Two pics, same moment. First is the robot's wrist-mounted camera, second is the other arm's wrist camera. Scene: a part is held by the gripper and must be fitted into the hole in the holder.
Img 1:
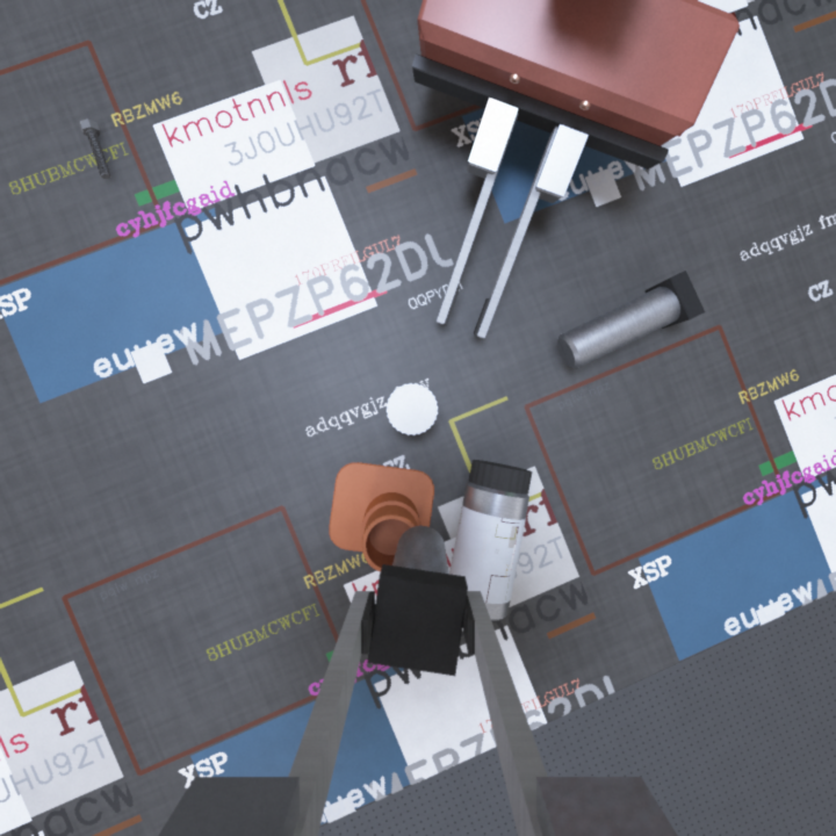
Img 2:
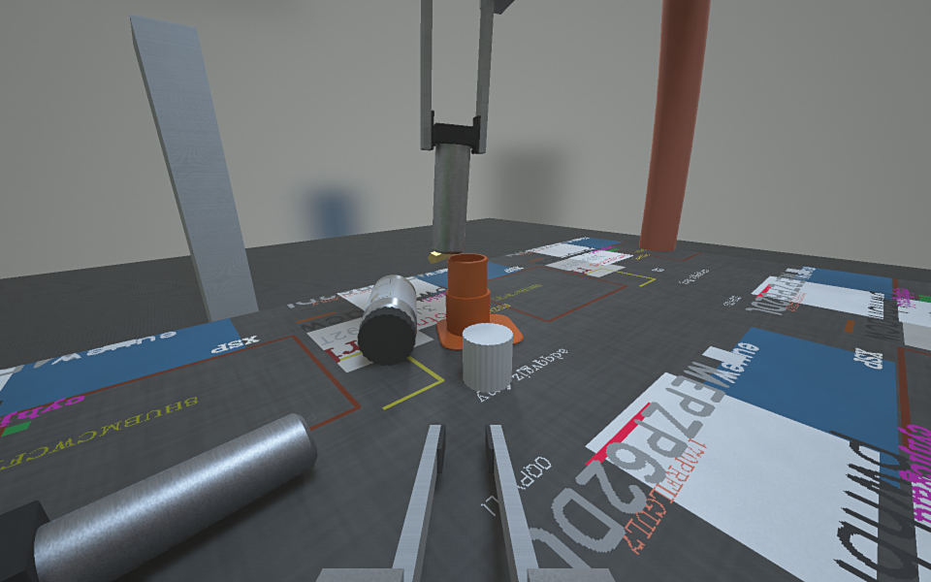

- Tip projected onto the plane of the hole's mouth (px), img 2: [448, 259]
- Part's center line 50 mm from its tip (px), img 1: [419, 590]
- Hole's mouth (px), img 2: [467, 257]
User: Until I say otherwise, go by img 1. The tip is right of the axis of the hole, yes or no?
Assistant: Yes
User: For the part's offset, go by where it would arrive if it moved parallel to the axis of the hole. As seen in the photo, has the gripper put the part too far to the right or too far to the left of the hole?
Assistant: It has put it too far to the right.
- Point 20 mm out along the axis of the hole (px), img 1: [391, 557]
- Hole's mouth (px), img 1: [391, 544]
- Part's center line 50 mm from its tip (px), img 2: [451, 173]
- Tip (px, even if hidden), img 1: [421, 548]
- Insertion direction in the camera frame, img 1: [-0.06, 0.00, 1.00]
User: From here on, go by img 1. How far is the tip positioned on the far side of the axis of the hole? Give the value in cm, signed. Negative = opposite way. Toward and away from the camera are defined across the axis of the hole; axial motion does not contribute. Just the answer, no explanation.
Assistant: 0.21
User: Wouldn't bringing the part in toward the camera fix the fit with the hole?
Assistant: Yes
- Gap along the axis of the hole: 0.52 cm
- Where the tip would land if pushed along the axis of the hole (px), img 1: [420, 545]
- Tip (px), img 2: [447, 251]
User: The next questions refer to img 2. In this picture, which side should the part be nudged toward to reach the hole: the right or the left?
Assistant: It should be nudged toward the right.
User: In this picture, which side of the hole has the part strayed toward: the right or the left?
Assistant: It has strayed toward the left.
